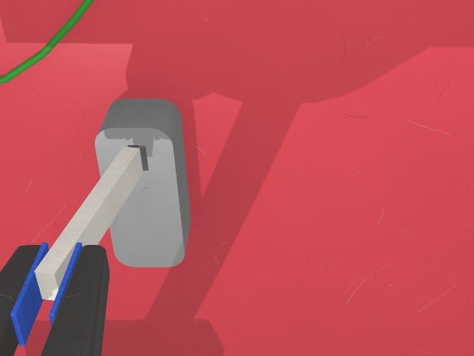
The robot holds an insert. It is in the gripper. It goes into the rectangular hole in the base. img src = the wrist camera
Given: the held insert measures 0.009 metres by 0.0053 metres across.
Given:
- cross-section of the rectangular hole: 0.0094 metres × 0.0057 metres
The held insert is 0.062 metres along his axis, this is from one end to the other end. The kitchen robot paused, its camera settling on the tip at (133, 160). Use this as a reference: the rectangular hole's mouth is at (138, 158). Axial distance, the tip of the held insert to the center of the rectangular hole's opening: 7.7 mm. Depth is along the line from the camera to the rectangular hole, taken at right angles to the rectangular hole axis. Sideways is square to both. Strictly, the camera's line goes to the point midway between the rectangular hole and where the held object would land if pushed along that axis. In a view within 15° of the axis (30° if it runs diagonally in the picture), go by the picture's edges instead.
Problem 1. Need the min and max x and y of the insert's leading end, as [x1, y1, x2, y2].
[123, 146, 143, 173]
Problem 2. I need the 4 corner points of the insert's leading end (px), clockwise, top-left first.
(123, 146), (139, 148), (143, 173), (127, 171)
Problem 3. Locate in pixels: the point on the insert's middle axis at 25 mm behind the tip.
(103, 204)
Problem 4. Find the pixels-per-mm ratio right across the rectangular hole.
3.2
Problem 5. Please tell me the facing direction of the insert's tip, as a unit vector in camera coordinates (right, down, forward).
[0.16, -0.62, 0.77]
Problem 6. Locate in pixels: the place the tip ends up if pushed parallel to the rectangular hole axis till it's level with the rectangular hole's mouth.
(137, 148)
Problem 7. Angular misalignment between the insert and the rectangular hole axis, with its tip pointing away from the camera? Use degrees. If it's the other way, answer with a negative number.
-5
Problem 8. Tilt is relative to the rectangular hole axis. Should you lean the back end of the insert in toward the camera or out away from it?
toward
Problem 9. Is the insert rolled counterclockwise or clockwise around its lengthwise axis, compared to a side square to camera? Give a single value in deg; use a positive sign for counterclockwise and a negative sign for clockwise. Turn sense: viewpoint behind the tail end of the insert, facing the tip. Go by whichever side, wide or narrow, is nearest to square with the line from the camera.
35
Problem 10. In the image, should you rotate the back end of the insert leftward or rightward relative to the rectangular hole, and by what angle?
Rightward, 9°
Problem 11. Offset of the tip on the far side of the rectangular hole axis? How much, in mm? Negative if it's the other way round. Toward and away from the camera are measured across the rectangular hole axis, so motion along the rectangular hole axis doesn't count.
-3
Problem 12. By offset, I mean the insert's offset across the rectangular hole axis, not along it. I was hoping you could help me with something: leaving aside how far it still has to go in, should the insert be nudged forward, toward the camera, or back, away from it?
back
